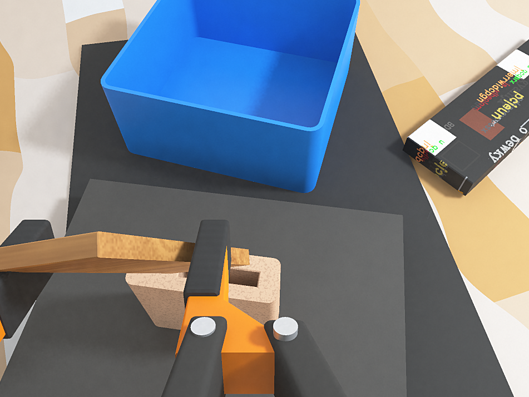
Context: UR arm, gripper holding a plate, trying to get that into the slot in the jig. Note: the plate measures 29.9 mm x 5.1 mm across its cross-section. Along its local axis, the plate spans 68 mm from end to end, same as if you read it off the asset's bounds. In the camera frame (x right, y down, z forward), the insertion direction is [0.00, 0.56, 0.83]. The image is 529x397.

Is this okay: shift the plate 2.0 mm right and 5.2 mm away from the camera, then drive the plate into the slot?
Not yet. Swing the plate's upper end 28° right and 16° away from the camera, pivoting on its tip. Roll it 8° clockwise, as seen from its upper end. Then make that move, and push it straight in.
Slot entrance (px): (218, 274)
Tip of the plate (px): (209, 261)
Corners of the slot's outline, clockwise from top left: (181, 261), (259, 271), (256, 286), (177, 276)
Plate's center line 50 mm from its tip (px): (103, 256)
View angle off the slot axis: 25°
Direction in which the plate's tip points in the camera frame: [0.39, 0.16, 0.91]
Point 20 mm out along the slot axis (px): (212, 250)
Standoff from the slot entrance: 22.4 mm
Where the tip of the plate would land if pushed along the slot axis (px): (216, 287)
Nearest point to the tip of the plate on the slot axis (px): (212, 247)
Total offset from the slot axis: 5.6 mm
